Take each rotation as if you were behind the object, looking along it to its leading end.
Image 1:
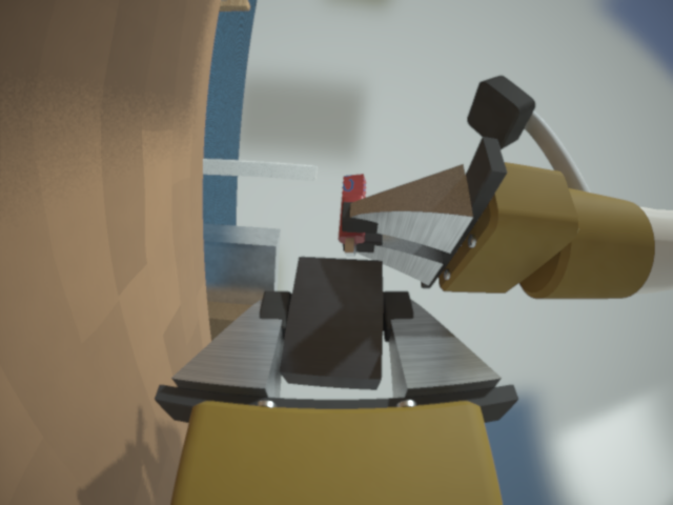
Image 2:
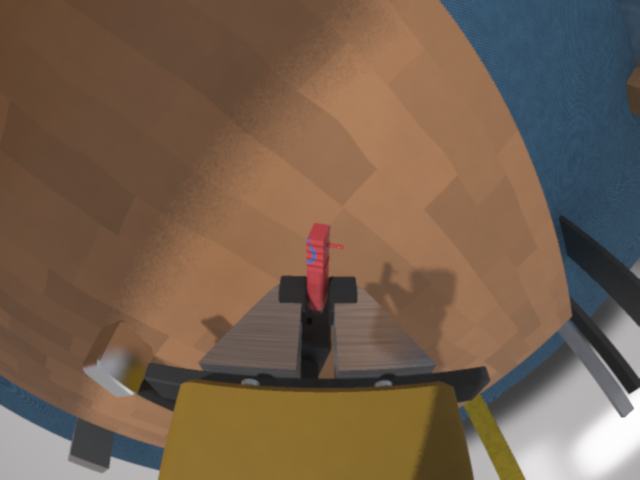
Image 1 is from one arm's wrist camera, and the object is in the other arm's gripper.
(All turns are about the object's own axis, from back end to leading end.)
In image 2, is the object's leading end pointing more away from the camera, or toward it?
away

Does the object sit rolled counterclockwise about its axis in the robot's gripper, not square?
no
